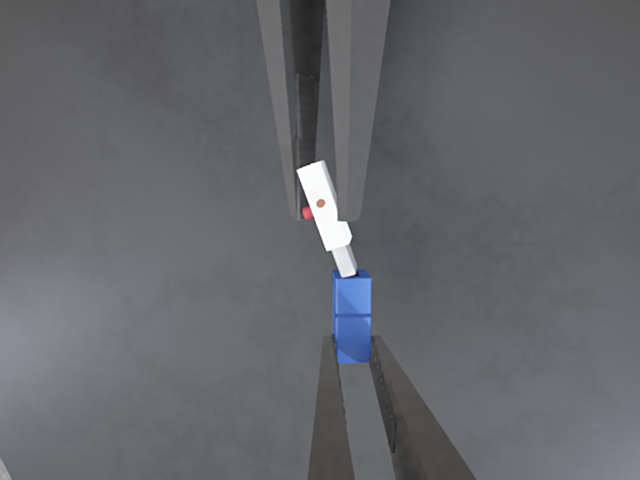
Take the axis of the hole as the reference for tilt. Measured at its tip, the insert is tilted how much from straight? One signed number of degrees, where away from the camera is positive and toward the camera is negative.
+3.5°
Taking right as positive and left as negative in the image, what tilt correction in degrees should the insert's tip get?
-19.6°
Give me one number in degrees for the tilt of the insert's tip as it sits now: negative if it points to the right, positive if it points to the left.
-19.6°
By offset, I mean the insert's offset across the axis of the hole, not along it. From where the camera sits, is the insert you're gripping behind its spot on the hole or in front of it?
In front
